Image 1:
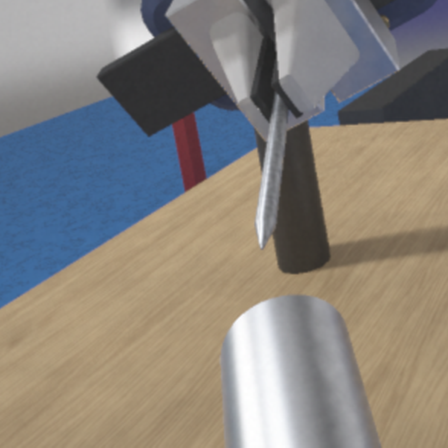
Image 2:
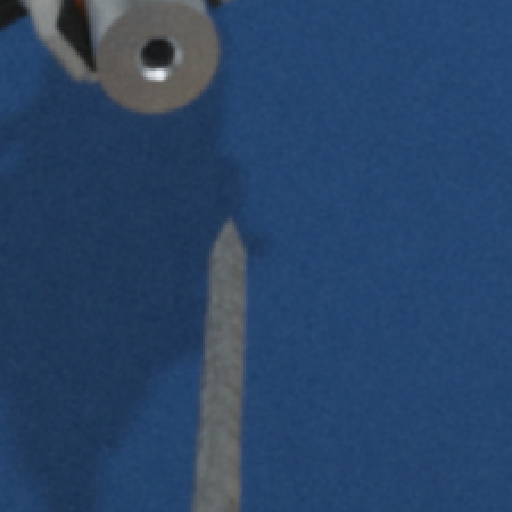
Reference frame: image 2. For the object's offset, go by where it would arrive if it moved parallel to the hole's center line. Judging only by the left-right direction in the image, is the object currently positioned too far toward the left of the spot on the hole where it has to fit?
No

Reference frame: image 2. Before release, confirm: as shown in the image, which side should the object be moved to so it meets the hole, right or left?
Left

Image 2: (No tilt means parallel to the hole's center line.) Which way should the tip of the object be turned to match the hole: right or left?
Left

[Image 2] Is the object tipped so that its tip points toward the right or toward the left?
Its tip points toward the right.

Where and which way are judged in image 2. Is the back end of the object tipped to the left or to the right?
left

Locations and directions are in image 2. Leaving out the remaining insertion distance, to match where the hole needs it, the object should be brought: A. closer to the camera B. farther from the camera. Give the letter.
A

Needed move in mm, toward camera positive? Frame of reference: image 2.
5.1 mm
